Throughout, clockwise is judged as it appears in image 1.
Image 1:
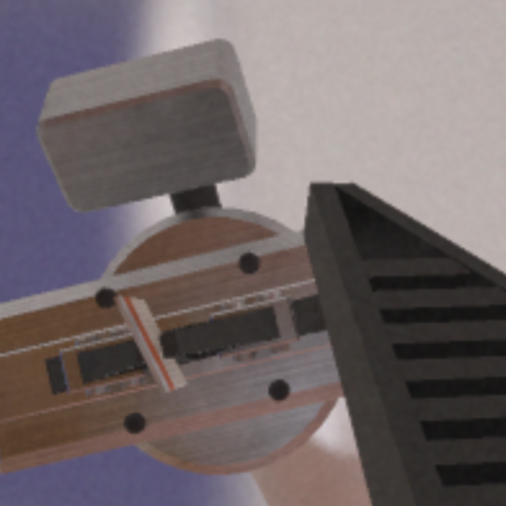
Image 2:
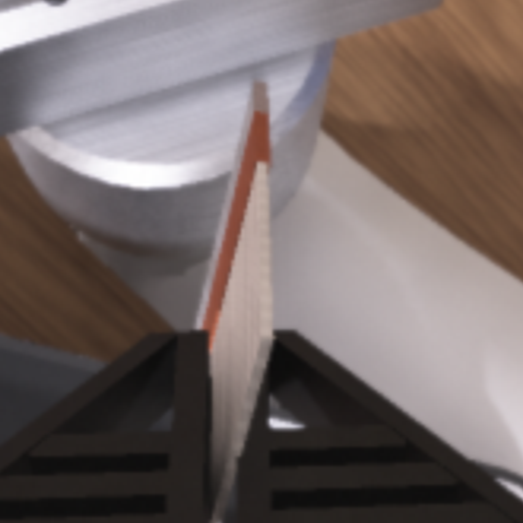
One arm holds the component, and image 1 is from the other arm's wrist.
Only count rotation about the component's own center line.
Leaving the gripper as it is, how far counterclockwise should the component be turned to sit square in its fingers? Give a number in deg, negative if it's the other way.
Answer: -14

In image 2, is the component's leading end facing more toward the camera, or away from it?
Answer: Away

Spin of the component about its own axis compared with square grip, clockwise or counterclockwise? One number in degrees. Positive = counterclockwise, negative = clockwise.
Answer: 14

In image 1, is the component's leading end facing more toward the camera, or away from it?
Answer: Toward
